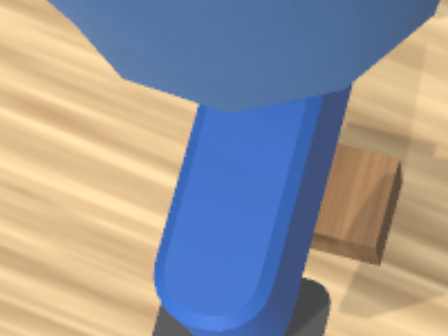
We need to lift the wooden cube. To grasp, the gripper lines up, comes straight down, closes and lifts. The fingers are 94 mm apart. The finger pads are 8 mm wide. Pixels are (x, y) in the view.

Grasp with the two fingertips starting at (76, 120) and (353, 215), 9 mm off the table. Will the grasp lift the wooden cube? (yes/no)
no
